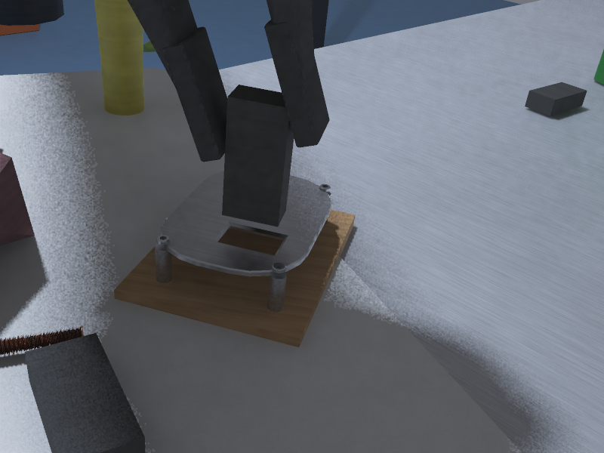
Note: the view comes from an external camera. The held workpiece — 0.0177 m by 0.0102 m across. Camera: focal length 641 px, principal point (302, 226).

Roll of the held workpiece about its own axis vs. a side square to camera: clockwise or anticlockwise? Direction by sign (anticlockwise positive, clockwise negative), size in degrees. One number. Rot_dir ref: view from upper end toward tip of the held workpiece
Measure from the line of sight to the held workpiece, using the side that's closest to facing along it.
-13.9
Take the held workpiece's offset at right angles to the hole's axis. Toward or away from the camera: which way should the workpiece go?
Toward the camera
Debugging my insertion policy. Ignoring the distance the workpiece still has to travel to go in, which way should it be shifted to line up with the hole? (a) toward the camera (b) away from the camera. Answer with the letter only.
a
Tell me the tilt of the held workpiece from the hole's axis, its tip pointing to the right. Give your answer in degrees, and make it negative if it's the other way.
-0.7
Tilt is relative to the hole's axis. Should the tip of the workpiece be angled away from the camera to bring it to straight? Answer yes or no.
no
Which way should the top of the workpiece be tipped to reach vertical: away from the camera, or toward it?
away
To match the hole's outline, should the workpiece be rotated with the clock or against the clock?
with
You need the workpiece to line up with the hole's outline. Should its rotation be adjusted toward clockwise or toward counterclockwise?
It should be adjusted toward clockwise.
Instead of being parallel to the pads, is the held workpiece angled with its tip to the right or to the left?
left
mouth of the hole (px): (251, 238)
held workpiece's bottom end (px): (254, 212)
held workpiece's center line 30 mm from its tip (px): (261, 123)
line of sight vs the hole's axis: 57.9°
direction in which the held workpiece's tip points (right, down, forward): [-0.11, 0.84, 0.54]
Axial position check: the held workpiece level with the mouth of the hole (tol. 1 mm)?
no
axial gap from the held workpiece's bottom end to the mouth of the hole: 8.6 mm
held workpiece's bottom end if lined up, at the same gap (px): (253, 214)
